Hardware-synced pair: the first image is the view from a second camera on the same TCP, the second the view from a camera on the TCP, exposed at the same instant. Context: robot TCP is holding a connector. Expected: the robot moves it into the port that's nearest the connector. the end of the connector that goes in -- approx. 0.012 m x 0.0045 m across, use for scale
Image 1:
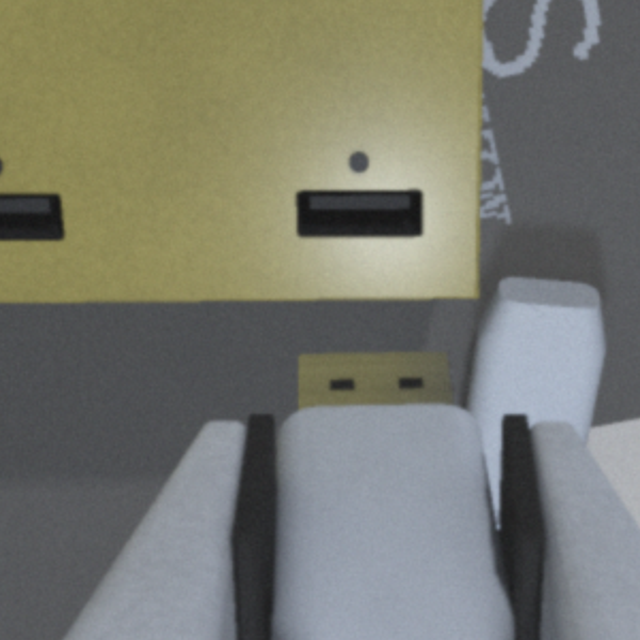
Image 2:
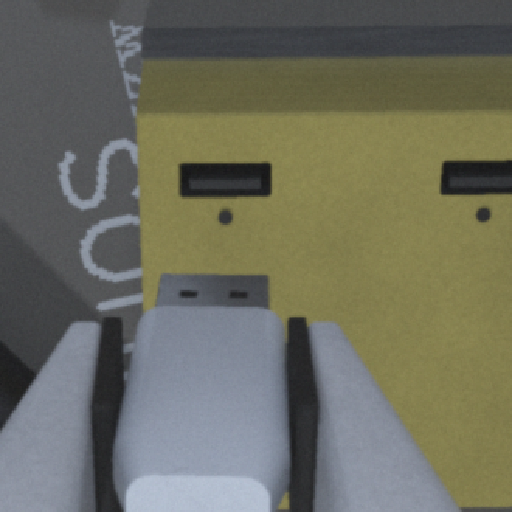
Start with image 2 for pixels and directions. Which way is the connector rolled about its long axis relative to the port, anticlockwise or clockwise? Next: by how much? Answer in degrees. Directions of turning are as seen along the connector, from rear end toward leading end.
Clockwise, 1 degree
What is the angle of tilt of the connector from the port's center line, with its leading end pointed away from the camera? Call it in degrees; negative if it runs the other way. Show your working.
If it were straight, the connector would be seen about 25° from end-on
It's seen about 24° from end-on
Its rear end leans 25 - 24 = 1° nearer to the camera, so its leading end points further from the camera
Final answer: +1
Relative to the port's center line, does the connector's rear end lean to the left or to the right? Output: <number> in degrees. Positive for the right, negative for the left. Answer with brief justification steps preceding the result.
Leading end at (214, 292)
30 mm back along its center line: (204, 427)
If it were straight, that would be at (217, 434)
The difference has a component of 12.7 px to the left
At about 11.01 px/mm, that's 12.7 / 11.01 = 1.2 mm
Its rear end leans asin(1.2 / 30) = 2° that way, so its leading end points to the right
Final answer: -2
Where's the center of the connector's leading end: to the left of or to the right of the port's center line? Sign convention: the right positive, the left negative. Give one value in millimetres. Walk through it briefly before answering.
Leading end at (214, 292), port at (225, 180)
Gap along the axis ≈ 35.7 mm
Pushed straight in, it lands at (213, 176)
Its miss has a component of 12.0 px to the left
Scale that way ≈ 7.45 px/mm
Offset = 12.0 / 7.45 = 1.6 mm
Final answer: -1.6
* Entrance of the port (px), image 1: (359, 213)
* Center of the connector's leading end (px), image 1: (374, 376)
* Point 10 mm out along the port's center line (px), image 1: (358, 252)
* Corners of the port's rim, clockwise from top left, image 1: (295, 190), (423, 189), (423, 237), (297, 238)
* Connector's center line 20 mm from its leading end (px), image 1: (383, 504)
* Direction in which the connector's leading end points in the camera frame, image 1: [-0.04, -0.53, 0.85]
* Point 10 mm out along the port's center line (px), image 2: (226, 208)
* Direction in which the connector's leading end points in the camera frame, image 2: [0.04, -0.49, 0.87]
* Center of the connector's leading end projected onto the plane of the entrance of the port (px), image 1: (376, 218)
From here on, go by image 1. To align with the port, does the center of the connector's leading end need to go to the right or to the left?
Left
